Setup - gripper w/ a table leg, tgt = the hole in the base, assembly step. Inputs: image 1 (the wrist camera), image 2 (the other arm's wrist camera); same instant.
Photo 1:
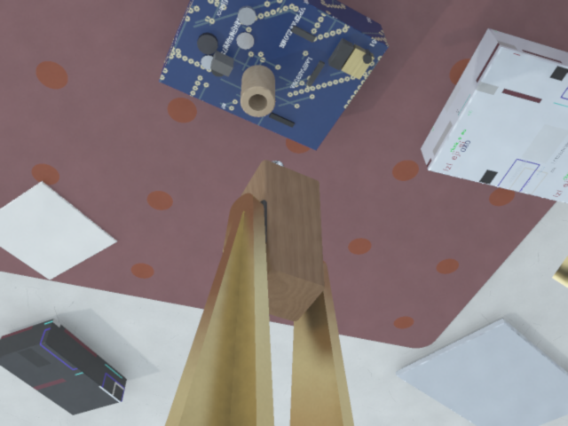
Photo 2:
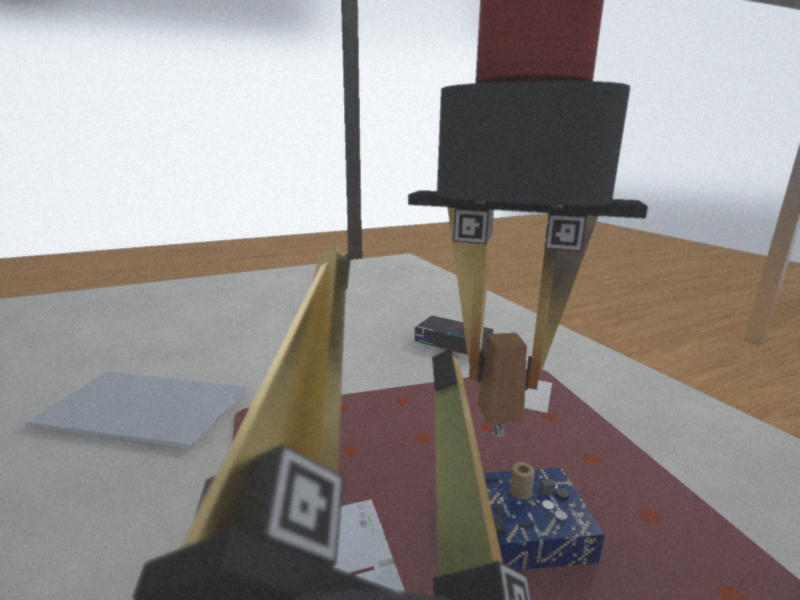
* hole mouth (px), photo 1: (257, 102)
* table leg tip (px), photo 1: (275, 166)
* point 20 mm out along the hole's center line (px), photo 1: (257, 133)
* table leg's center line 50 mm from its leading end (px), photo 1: (282, 266)
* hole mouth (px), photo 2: (523, 469)
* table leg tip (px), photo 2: (498, 433)
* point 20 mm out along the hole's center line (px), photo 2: (527, 440)
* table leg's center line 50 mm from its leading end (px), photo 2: (505, 359)
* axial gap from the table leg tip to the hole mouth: 17.3 mm
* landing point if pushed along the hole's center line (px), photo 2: (495, 457)
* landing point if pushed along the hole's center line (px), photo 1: (275, 139)
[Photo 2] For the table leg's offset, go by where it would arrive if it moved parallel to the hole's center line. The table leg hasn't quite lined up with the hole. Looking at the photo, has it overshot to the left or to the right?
It has overshot to the left.
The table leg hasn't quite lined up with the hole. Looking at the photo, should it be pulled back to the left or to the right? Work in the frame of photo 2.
It should be pulled back to the right.
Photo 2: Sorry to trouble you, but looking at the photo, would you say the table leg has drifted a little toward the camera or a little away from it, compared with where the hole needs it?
away
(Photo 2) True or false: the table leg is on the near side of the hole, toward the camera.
False
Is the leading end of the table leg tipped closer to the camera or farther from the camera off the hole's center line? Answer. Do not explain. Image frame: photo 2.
farther
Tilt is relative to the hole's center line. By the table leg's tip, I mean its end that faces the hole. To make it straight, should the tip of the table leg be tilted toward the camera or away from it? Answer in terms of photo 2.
The tip should be tilted 2.1° toward the camera.
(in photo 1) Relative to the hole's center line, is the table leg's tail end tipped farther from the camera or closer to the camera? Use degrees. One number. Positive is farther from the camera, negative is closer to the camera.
-1.3
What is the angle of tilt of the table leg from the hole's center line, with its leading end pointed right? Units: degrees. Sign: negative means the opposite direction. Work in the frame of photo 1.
-1.6
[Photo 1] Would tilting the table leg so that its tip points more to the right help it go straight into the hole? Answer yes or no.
yes
